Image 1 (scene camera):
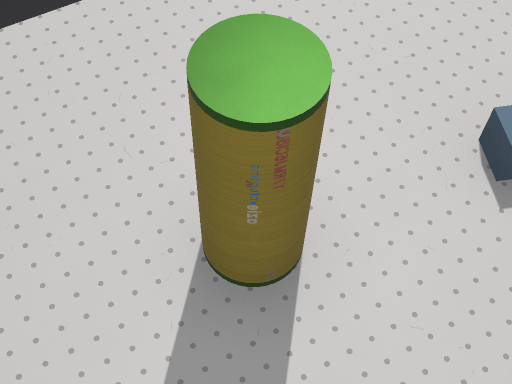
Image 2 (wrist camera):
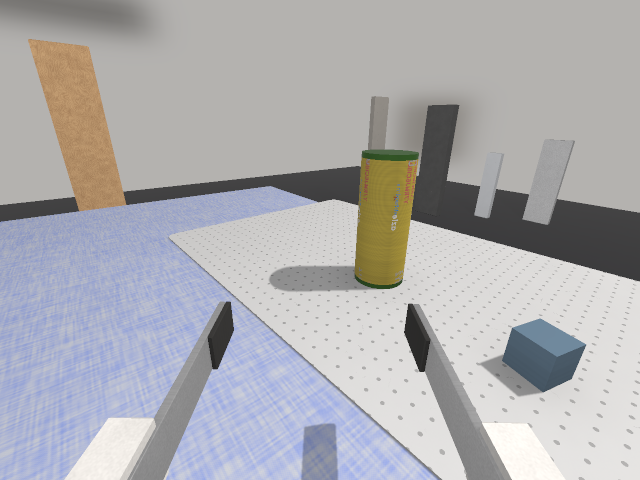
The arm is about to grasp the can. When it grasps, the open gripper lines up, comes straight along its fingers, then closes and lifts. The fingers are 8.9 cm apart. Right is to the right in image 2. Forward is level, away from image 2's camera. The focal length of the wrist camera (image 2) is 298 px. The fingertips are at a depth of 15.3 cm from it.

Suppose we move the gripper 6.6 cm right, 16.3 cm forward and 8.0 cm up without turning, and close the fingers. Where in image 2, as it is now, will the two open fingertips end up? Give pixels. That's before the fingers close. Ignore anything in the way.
(343, 136) and (440, 137)

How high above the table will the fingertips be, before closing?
14.7 cm

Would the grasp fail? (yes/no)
yes

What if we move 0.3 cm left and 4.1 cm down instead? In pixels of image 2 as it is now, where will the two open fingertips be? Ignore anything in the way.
(234, 376) and (391, 378)

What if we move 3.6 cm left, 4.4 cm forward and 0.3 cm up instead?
(195, 269) and (333, 271)
